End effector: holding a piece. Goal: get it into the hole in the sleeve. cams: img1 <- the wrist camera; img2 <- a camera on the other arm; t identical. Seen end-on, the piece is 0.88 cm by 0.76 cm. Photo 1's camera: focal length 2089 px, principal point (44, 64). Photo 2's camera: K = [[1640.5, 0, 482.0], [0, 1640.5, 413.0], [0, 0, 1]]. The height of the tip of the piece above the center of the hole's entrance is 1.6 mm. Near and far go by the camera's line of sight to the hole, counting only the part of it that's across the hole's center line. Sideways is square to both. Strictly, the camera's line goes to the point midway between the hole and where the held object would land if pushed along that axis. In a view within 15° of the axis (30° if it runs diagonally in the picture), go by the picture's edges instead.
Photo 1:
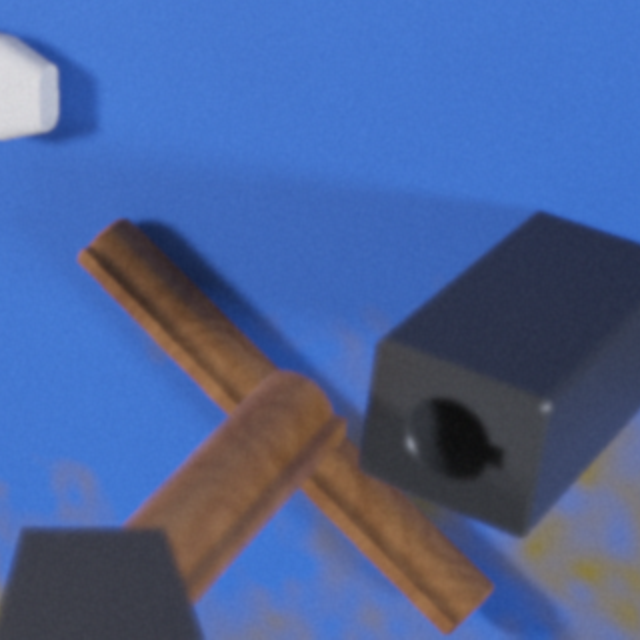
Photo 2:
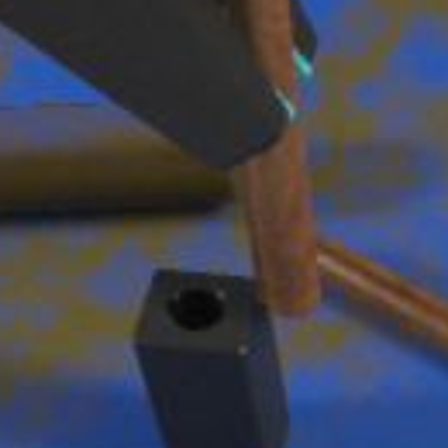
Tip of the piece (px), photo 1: (299, 404)
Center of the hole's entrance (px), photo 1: (448, 439)
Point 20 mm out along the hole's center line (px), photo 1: (341, 541)
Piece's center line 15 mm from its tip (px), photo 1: (215, 494)
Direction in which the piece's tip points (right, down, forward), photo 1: [0.57, -0.40, 0.72]
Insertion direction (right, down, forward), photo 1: [0.58, -0.28, 0.76]
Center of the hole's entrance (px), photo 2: (198, 308)
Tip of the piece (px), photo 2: (294, 303)
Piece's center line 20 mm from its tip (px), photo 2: (280, 193)
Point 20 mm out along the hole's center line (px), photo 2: (175, 213)
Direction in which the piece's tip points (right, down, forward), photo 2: [0.01, 0.69, 0.72]
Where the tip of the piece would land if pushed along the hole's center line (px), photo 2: (295, 310)
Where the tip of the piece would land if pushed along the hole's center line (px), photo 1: (308, 397)
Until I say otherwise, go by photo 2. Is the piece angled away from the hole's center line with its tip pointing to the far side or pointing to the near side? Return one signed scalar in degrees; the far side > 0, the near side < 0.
-7
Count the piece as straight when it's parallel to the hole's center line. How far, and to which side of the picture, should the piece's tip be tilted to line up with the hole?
2° to the right
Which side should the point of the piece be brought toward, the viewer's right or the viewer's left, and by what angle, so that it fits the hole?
The viewer's right, 2°
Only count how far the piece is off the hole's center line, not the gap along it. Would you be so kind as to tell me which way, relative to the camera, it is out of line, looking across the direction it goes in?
Toward the camera
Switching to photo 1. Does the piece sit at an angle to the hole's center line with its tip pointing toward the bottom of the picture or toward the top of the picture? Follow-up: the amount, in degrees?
5° up
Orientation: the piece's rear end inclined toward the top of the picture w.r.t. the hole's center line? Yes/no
No
